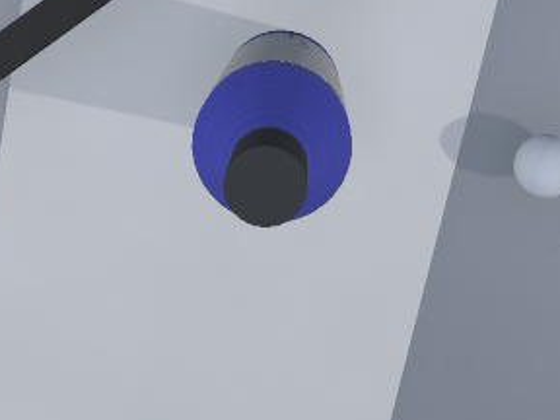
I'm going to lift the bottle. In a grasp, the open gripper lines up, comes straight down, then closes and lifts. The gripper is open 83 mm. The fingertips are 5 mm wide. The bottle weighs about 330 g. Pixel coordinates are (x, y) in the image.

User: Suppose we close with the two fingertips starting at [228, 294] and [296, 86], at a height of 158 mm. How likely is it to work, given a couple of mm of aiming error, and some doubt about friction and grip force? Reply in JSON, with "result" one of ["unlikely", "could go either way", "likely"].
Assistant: {"result": "likely"}
